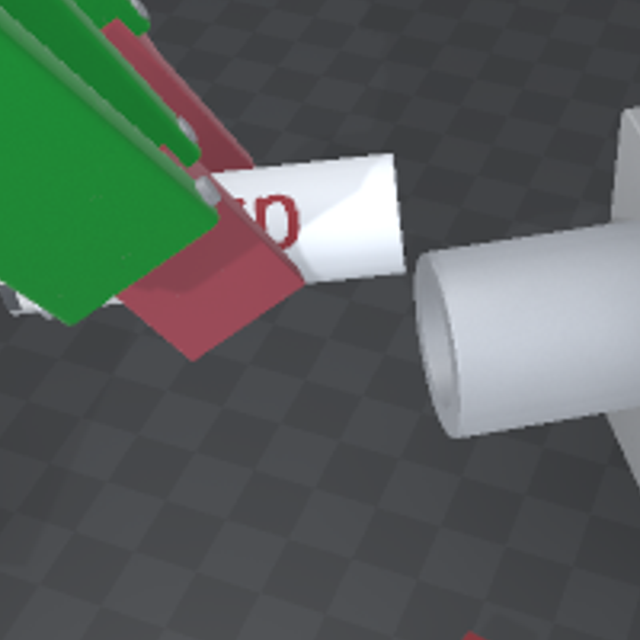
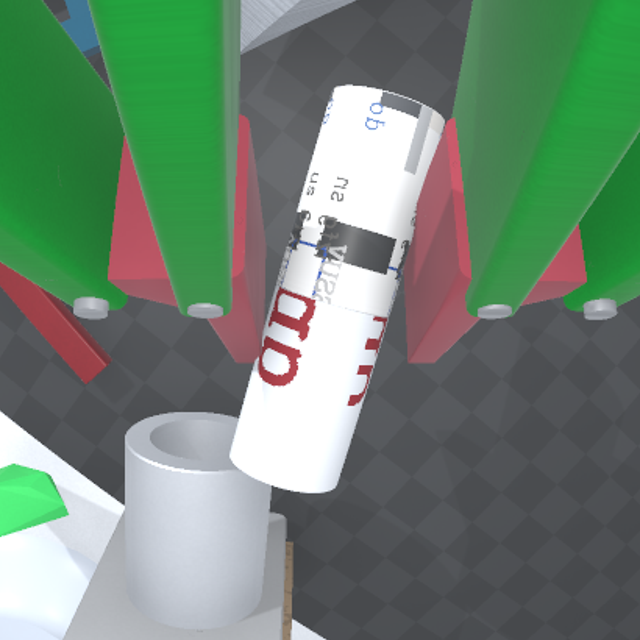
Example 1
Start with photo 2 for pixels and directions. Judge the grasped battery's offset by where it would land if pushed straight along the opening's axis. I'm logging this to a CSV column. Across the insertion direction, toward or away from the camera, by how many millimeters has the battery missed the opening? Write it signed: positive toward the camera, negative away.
17

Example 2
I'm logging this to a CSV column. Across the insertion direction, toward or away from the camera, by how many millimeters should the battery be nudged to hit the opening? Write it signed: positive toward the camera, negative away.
-17

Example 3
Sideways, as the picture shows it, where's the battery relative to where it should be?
Too far right

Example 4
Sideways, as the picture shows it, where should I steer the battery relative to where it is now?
Further left

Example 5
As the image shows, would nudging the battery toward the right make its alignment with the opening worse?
Yes

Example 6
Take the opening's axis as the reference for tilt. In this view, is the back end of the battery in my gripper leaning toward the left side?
No

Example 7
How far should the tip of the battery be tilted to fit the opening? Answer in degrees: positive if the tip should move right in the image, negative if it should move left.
+10°

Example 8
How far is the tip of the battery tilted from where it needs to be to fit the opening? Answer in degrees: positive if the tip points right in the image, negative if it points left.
-10°

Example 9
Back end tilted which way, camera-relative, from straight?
Away from the camera.
